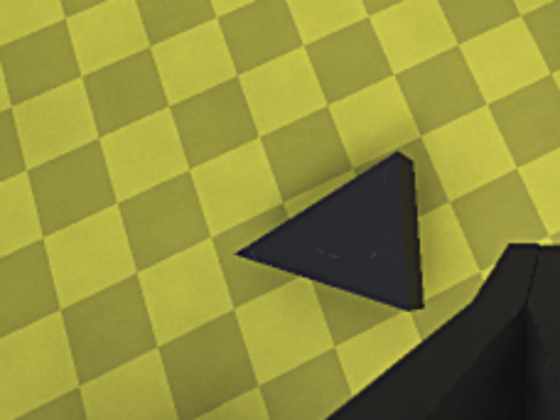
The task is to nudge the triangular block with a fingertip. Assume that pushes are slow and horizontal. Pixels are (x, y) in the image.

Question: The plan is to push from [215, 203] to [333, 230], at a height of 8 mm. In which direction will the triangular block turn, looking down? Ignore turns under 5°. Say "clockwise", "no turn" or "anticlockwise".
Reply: anticlockwise
